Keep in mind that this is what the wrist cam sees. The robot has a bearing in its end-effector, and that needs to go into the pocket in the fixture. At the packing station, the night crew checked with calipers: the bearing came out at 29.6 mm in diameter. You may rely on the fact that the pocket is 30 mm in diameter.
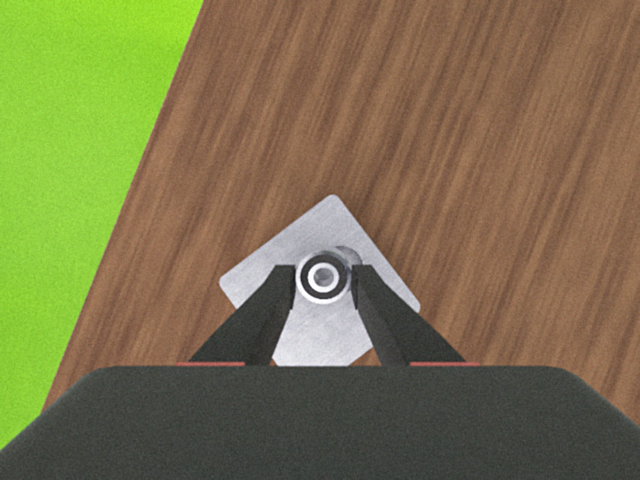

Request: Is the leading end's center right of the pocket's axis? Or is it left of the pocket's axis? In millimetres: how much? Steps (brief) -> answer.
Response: Leading end at (323, 270), pocket at (340, 269)
Gap along the axis ≈ 29.0 mm
Pushed straight in, it lands at (324, 268)
Its miss has a component of 15.6 px left
Scale that way ≈ 1.57 px/mm
Offset = 15.6 / 1.57 = 9.9 mm
Final answer: 9.9 mm left
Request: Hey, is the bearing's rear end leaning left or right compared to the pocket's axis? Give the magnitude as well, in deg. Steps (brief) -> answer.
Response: Leading end at (323, 270)
10 mm back along its center line: (323, 276)
If it were straight, that would be at (322, 271)
The difference has a component of 0.7 px right
At about 1.88 px/mm, that's 0.7 / 1.88 = 0.4 mm
Its rear end leans asin(0.4 / 10) = 2° that way, so its leading end points left
Final answer: 2° right
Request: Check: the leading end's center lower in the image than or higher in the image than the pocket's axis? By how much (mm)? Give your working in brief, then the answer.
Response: Leading end at (323, 270), pocket at (340, 269)
Gap along the axis ≈ 29.0 mm
Pushed straight in, it lands at (324, 268)
Its miss has a component of 0.7 px up in the image
Scale that way ≈ 1.58 px/mm
Offset = 0.7 / 1.58 = 0.4 mm
Final answer: 0.4 mm higher
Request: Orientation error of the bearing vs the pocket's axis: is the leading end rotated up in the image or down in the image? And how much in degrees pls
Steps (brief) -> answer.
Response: Leading end at (323, 270)
10 mm back along its center line: (323, 276)
If it were straight, that would be at (322, 271)
The difference has a component of 4.6 px down in the image
At about 1.89 px/mm, that's 4.6 / 1.89 = 2.4 mm
Its rear end leans asin(2.4 / 10) = 14° that way, so its leading end points up in the image
Final answer: 14° up
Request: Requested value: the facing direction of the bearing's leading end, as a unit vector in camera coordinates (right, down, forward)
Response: [0.00, -0.20, 0.98]
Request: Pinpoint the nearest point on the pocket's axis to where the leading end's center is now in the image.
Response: (341, 271)
